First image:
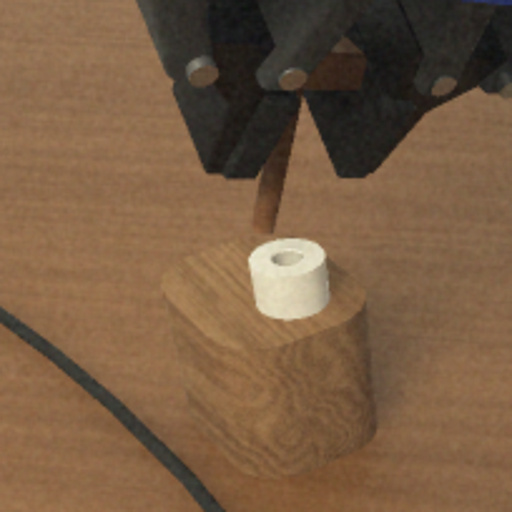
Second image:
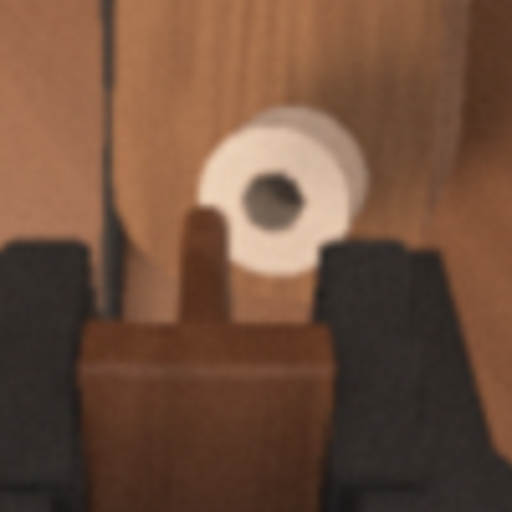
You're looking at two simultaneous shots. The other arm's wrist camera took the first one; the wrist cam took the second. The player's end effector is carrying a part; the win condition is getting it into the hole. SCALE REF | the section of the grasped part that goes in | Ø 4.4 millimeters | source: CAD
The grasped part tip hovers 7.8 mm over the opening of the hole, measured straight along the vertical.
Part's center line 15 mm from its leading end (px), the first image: (277, 153)
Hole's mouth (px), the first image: (287, 257)
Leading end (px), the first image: (262, 228)

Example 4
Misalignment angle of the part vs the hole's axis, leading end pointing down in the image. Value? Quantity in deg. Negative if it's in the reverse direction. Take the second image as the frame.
-9

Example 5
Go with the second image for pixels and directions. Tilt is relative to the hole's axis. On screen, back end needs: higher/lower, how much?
Higher, 9°
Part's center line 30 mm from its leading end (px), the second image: (205, 413)

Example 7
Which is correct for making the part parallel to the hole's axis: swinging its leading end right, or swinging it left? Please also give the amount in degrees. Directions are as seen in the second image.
Right, 16°

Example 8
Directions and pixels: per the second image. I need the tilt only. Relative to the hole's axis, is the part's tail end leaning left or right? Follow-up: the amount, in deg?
Right, 16°
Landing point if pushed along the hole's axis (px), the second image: (227, 203)
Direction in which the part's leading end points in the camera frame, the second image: [0.00, -0.39, 0.92]

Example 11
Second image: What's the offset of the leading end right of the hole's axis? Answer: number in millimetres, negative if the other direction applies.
-4.5

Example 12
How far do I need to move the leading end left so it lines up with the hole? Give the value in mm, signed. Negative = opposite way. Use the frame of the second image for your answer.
-4.5
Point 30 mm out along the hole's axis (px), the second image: (179, 309)
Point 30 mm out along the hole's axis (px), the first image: (265, 103)
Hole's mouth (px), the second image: (273, 201)
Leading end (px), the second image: (205, 226)
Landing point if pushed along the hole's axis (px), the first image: (268, 266)

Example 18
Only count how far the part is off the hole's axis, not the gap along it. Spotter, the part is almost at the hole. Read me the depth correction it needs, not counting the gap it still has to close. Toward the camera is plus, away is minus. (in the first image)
-2.5 mm
